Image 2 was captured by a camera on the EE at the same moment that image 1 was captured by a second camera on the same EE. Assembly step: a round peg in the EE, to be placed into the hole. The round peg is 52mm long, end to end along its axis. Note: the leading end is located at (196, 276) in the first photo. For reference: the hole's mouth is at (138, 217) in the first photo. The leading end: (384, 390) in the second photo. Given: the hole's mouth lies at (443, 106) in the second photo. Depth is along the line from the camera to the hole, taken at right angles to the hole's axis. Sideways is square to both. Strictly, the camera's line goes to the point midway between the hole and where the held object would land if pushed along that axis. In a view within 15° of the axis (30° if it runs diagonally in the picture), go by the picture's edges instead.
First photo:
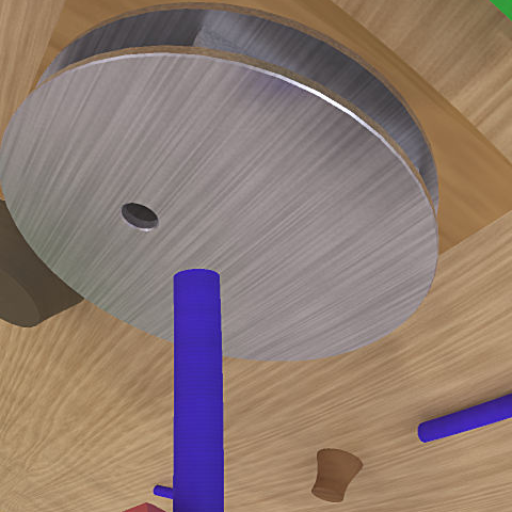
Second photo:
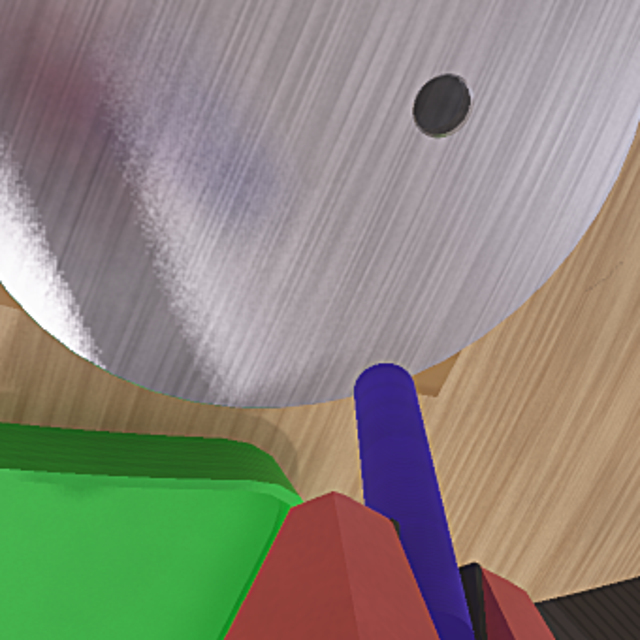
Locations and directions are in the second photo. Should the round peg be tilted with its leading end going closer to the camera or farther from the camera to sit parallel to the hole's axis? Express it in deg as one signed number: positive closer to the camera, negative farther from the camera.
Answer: 21
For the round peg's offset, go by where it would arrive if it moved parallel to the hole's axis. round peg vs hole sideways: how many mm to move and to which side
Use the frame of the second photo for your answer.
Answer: 30.7 mm, right
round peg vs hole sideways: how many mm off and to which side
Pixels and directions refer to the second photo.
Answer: 30.7 mm, left
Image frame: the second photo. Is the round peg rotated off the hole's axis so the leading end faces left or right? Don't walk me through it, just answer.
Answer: right
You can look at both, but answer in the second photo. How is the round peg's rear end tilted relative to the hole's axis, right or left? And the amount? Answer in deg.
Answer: 6° left
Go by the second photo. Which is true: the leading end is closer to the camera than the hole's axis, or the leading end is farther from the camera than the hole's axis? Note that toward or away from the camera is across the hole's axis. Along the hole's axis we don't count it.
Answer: farther
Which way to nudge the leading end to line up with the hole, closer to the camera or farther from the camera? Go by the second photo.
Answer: closer
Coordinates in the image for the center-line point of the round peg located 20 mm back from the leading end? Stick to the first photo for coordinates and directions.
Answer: (198, 400)
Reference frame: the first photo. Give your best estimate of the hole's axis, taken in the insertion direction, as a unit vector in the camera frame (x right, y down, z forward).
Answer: [0.34, -0.74, 0.58]
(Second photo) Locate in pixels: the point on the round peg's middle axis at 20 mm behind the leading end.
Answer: (396, 465)
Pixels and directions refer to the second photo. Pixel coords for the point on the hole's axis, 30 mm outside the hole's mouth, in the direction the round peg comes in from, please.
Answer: (551, 191)
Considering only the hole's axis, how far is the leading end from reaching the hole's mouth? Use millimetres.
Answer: 27.5 mm
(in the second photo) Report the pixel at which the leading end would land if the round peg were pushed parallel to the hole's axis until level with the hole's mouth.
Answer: (313, 284)
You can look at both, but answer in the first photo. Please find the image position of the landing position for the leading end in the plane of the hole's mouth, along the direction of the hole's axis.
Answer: (234, 160)
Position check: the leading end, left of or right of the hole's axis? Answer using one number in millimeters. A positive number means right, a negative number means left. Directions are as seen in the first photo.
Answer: 14.3
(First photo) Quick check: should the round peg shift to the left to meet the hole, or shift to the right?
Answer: It should shift to the left.
